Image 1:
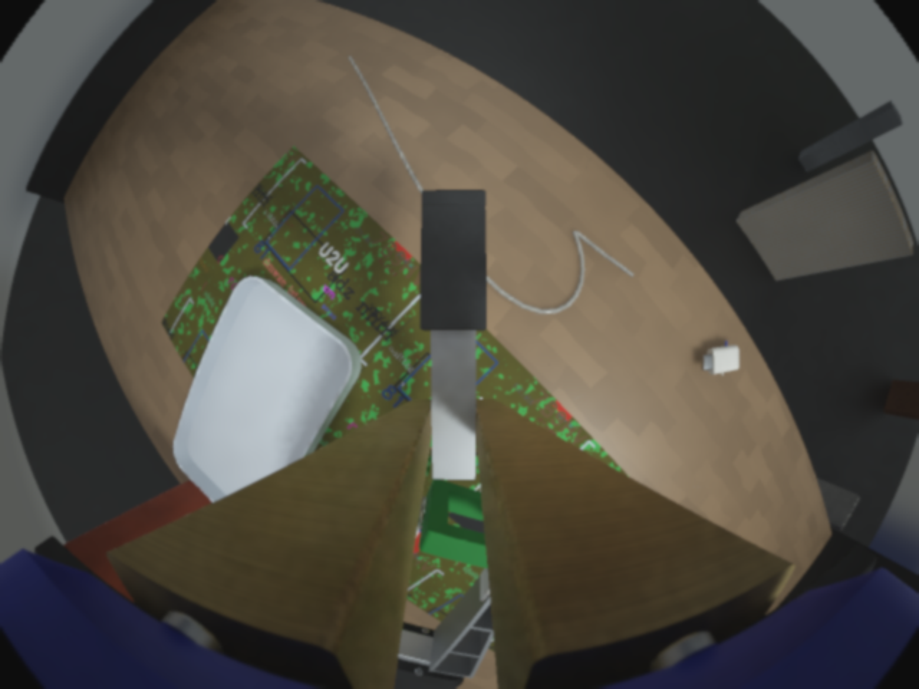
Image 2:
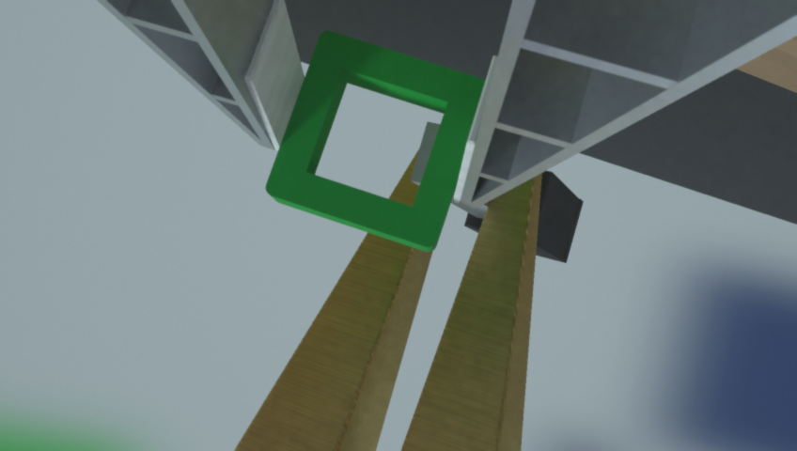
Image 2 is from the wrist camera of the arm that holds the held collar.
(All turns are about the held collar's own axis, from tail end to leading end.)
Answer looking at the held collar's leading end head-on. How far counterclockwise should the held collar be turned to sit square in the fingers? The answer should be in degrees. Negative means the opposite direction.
-2
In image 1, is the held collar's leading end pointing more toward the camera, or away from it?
toward
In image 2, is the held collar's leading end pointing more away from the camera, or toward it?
away
